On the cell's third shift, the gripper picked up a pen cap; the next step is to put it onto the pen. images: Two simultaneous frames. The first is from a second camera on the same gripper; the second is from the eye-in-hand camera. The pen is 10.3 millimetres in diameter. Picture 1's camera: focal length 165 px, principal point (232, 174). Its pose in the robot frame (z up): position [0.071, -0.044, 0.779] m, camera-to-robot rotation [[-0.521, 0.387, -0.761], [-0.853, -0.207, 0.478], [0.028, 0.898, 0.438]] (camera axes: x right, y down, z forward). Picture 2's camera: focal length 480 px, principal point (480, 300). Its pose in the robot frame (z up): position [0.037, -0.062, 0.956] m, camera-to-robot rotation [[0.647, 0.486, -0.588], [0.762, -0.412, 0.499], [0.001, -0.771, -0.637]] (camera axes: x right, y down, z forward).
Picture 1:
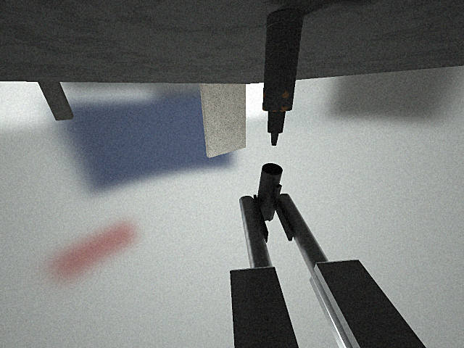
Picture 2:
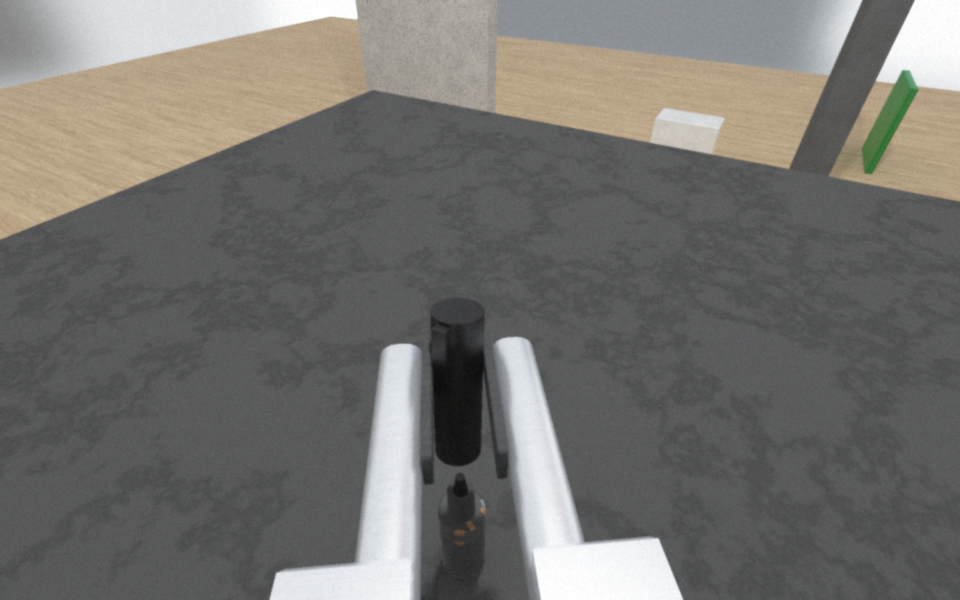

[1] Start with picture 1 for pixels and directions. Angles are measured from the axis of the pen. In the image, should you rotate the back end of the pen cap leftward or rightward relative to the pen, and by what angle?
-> Rightward, 5°

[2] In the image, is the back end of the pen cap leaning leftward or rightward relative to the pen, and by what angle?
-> Leftward, 5°

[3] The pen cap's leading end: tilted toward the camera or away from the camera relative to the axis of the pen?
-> toward

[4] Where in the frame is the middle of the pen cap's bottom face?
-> (272, 168)

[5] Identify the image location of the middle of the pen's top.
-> (273, 145)

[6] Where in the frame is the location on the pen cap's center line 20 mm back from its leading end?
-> (267, 189)

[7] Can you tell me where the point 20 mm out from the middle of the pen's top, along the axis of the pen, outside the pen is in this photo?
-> (271, 172)

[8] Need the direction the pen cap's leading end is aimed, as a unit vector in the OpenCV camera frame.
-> [0.02, -0.79, -0.61]

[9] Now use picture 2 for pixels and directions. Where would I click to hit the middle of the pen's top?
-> (460, 476)

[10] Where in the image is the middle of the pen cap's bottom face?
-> (458, 449)

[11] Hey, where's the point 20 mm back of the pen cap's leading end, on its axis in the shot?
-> (457, 398)

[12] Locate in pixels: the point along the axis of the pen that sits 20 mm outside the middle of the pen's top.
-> (458, 441)

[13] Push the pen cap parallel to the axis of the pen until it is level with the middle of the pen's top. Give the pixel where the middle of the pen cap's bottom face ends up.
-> (459, 478)

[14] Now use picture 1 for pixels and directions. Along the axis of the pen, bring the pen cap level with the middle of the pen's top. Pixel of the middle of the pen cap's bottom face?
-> (274, 145)

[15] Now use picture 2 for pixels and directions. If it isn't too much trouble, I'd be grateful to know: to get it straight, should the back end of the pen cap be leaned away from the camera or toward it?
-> Toward

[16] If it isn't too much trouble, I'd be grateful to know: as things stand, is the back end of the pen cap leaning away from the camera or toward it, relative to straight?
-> Away
